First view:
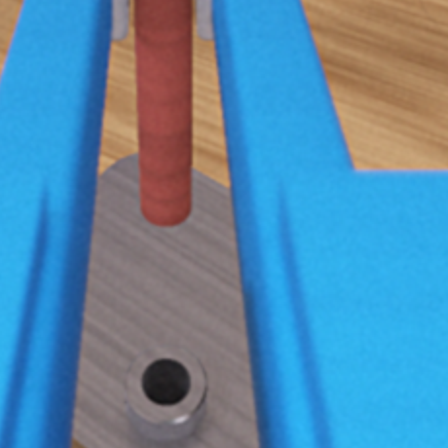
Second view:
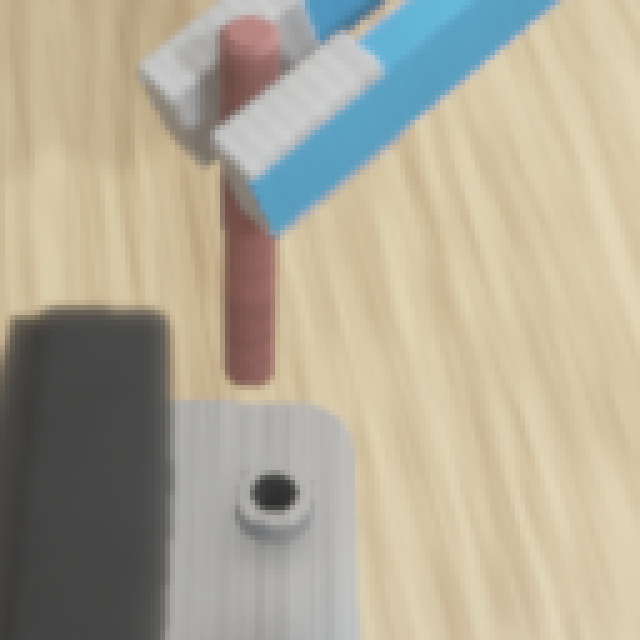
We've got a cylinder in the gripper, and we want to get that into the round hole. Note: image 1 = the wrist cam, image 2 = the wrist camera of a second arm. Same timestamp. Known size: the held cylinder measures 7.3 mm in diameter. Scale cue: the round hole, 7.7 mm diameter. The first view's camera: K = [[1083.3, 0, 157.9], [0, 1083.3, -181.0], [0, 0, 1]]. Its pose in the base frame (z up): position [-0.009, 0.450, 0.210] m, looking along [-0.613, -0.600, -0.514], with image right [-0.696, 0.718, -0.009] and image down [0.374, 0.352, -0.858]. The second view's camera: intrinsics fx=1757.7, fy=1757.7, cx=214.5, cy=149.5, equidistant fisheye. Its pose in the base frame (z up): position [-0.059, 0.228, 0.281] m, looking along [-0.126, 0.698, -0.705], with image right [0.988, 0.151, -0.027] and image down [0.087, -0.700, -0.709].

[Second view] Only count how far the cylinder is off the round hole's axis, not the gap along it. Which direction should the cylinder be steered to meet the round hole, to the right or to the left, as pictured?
It should be steered to the right.
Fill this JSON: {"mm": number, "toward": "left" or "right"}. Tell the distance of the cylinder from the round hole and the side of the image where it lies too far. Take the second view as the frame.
{"mm": 3.5, "toward": "left"}
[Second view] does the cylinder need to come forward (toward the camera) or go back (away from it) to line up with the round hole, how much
back, 2.3 mm
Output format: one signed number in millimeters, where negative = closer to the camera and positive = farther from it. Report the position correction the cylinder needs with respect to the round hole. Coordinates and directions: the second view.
2.3
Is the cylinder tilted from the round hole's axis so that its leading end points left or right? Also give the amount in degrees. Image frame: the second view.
Left, 0.8 degrees
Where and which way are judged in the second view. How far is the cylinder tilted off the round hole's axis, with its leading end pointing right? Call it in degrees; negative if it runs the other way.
-0.8
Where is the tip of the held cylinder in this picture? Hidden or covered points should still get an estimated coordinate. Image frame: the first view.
x=166, y=210
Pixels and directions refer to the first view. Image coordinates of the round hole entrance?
x=166, y=381
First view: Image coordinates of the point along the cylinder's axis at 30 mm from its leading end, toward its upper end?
x=163, y=51
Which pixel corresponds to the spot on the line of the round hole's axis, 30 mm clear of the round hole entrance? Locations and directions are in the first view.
x=165, y=253
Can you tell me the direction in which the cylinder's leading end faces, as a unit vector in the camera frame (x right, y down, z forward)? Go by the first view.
[0.01, 0.85, 0.52]
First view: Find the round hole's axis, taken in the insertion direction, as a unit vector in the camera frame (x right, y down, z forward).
[0.01, 0.86, 0.51]
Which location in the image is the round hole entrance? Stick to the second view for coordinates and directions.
x=274, y=492
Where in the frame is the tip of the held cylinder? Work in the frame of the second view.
x=249, y=372
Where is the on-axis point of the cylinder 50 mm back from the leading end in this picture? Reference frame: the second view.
x=249, y=115
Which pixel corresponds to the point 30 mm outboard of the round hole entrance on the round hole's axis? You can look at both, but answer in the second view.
x=274, y=376
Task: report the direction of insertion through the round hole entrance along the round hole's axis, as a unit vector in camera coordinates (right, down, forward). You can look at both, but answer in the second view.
[0.03, 0.71, 0.70]
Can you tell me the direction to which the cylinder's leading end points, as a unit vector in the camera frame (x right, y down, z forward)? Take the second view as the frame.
[0.01, 0.71, 0.70]
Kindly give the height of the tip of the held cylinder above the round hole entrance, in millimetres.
33.9 mm
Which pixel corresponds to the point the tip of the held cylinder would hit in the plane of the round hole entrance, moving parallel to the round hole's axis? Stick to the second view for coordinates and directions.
x=252, y=505
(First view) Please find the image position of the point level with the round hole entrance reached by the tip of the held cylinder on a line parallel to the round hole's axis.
x=167, y=355
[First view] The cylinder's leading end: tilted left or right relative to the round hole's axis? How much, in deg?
Right, 0.3 degrees
